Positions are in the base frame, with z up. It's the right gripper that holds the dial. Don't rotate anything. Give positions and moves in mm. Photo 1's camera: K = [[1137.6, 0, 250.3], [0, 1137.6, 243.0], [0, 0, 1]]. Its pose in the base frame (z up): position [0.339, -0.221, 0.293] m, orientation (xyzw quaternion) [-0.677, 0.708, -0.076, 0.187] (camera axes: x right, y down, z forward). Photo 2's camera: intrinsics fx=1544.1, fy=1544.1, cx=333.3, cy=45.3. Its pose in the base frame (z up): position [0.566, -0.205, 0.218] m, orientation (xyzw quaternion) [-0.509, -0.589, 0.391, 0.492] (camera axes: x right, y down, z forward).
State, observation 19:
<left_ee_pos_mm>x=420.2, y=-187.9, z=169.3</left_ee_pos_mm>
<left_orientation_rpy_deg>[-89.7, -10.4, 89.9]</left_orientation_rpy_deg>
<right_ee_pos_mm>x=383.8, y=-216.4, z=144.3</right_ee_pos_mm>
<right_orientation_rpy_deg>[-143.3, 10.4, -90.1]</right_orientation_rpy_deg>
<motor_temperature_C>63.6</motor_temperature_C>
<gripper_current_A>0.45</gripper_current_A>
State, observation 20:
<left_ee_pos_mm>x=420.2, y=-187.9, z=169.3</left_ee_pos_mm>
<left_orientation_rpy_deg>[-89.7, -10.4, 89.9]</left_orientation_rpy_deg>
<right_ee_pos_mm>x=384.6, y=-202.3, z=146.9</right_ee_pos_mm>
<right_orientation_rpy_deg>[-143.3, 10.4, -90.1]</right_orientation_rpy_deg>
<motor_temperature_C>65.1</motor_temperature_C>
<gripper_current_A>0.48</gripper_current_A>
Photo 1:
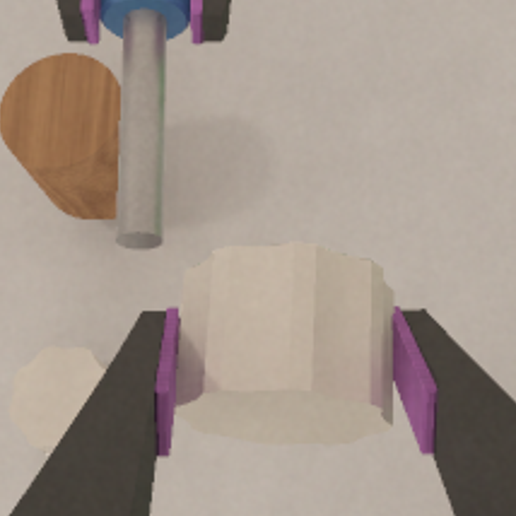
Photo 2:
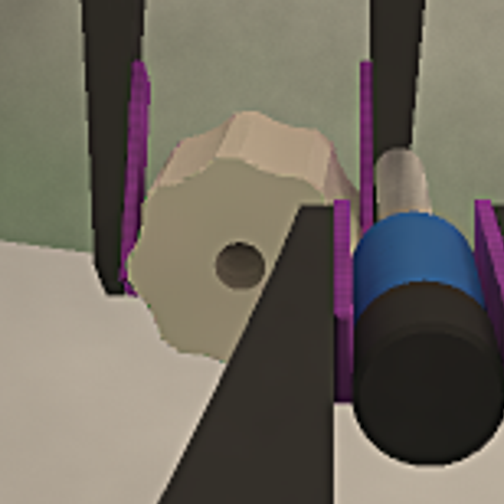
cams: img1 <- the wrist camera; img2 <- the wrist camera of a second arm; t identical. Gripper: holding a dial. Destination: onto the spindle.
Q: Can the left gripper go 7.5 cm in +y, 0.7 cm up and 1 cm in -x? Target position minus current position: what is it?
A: x=-10.0, y=75.0, z=7.0

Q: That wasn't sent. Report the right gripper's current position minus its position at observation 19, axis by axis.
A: x=0.8, y=14.1, z=2.6

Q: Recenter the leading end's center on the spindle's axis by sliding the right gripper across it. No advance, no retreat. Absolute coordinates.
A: x=384.7, y=-185.9, z=162.3
